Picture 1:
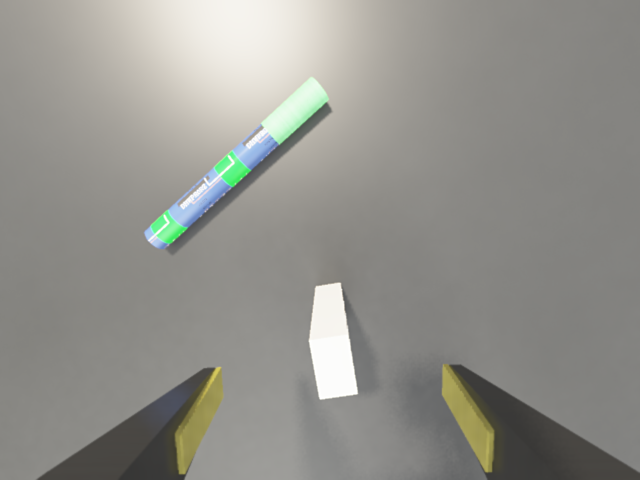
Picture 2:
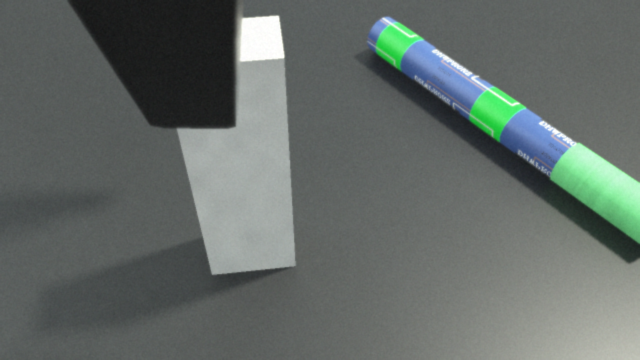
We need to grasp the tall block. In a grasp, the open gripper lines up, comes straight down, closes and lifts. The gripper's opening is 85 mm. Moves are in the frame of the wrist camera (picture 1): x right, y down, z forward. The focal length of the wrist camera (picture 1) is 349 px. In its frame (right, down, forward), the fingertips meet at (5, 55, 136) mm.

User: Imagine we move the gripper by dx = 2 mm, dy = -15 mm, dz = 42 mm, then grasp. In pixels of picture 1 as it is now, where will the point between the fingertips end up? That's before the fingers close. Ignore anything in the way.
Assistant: (332, 317)

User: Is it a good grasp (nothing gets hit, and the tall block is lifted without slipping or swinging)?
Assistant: Yes.

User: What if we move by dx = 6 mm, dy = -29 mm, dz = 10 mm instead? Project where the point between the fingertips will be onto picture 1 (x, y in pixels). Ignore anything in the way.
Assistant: (344, 301)

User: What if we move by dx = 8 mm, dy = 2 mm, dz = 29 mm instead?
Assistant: (345, 359)

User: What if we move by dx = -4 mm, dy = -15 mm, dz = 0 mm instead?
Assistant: (320, 342)

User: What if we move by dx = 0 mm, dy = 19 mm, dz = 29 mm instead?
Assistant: (329, 396)
